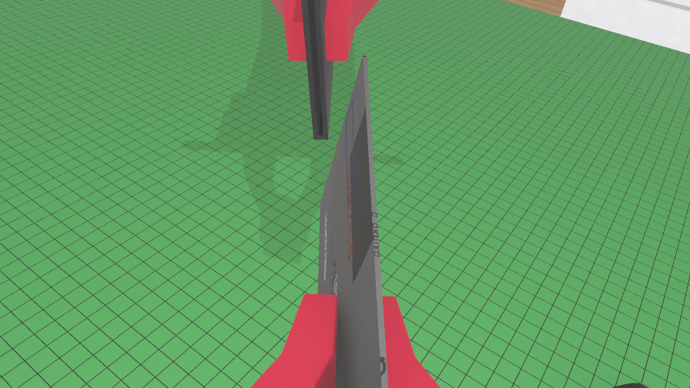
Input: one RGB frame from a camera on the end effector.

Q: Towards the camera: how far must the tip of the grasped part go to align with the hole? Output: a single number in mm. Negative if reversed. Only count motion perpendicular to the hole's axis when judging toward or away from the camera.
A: 4
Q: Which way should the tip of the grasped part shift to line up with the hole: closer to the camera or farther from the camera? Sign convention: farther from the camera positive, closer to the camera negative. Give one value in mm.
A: -4
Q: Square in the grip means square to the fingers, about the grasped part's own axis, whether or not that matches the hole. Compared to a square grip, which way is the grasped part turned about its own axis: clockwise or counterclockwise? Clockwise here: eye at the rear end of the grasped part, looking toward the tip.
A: Clockwise
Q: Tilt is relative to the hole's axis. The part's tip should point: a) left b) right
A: b
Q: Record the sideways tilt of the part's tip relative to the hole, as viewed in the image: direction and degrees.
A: Left, 2°
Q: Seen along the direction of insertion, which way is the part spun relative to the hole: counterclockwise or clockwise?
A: It's spun clockwise.
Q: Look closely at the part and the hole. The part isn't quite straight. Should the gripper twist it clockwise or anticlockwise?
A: anticlockwise
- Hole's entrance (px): [315, 66]
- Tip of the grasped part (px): [339, 140]
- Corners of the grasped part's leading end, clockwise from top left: [361, 59], [365, 59], [323, 201], [320, 201]
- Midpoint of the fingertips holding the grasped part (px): [349, 323]
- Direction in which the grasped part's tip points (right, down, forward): [-0.01, -0.76, 0.64]
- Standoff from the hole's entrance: 26 mm
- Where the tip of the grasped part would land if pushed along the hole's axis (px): [342, 80]
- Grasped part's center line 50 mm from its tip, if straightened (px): [331, 315]
